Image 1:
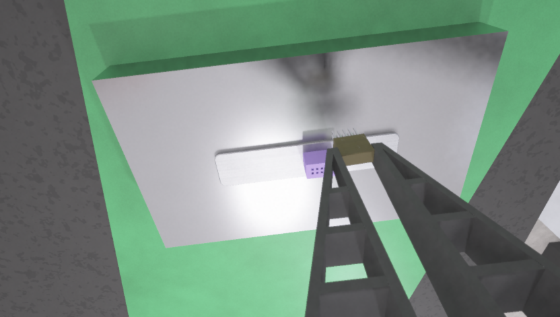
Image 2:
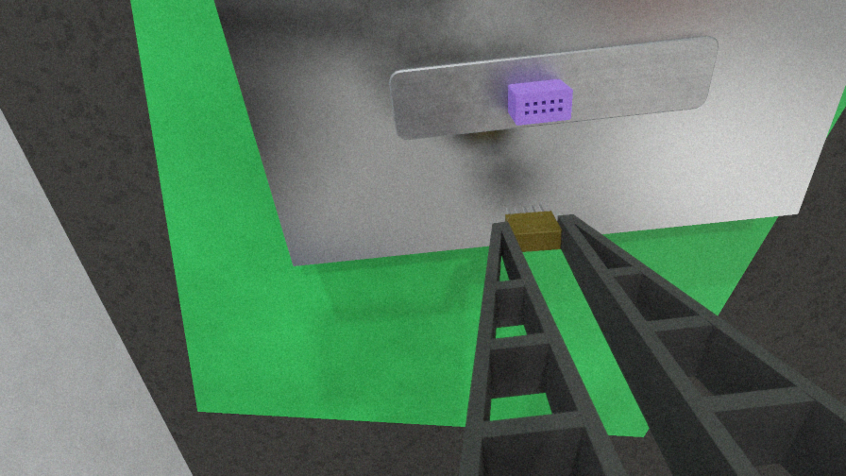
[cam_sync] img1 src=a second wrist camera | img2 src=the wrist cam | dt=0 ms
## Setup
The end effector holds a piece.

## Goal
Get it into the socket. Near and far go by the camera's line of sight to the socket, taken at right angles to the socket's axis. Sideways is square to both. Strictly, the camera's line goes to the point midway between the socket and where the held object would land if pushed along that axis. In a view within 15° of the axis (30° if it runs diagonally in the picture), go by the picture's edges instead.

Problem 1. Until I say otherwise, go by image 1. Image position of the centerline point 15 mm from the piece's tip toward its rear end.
(353, 150)
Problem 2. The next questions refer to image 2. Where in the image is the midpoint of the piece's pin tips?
(523, 210)
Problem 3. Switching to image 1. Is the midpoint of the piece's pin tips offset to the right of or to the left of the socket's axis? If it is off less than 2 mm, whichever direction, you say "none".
Right
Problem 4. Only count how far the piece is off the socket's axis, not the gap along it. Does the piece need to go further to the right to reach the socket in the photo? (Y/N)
N
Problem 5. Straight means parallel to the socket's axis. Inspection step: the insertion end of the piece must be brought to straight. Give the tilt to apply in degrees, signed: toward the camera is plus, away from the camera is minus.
-5°
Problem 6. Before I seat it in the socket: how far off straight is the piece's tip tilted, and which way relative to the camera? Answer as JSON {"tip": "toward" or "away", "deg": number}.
{"tip": "toward", "deg": 5}
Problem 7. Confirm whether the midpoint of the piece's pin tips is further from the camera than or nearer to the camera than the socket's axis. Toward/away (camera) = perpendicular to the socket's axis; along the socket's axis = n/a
Nearer
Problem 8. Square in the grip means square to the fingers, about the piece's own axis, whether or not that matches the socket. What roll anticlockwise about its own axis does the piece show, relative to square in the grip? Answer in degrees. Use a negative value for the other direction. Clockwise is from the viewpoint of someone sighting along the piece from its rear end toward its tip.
0
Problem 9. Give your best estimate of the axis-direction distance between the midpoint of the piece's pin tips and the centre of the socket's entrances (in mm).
11.2
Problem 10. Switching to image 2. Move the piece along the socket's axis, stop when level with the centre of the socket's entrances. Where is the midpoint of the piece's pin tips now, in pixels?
(516, 194)
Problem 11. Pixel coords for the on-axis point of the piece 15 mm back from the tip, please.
(532, 232)
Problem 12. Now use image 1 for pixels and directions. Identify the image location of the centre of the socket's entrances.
(322, 170)
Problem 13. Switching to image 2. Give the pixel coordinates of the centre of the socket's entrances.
(543, 107)
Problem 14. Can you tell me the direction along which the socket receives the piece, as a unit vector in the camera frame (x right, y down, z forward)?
[-0.04, -0.52, 0.85]
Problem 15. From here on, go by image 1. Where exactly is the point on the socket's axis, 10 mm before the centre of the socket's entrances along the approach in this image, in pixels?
(325, 181)
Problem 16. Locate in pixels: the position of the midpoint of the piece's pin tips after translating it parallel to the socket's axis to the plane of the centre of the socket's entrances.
(337, 120)
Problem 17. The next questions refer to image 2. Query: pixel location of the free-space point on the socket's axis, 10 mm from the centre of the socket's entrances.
(553, 117)
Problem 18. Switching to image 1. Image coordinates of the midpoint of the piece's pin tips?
(342, 132)
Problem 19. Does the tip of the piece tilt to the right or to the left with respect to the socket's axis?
Left
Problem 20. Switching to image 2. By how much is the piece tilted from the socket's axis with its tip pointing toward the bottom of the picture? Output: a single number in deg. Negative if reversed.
3
